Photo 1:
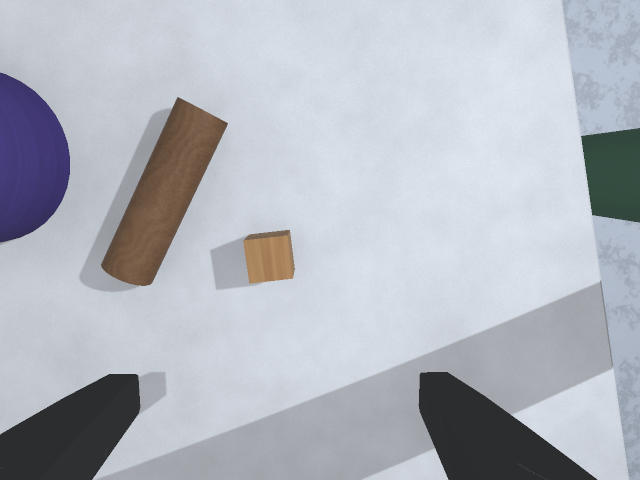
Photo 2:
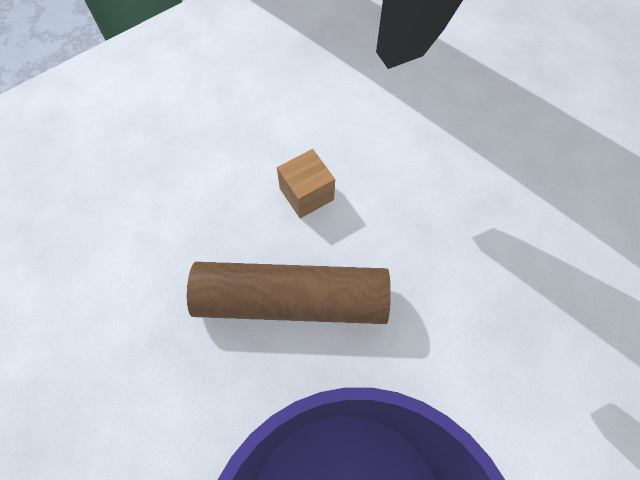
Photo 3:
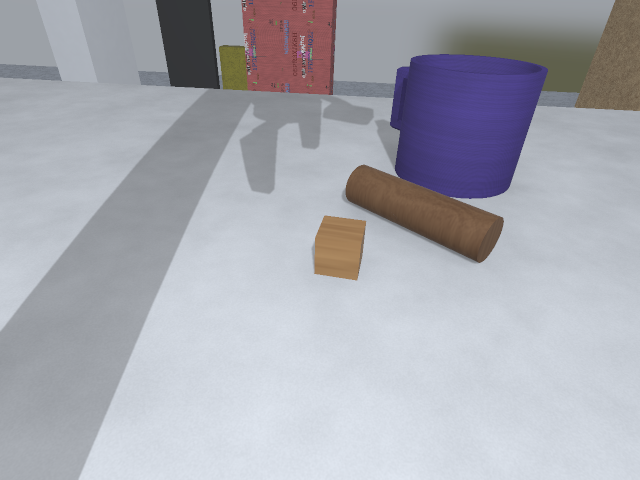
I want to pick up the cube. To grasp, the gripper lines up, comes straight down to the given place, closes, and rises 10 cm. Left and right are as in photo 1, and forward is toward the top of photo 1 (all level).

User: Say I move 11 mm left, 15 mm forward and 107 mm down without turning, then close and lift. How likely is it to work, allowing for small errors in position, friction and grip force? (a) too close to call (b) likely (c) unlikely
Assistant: b

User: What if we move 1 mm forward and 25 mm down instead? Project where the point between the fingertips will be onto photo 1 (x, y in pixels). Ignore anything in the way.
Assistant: (285, 350)
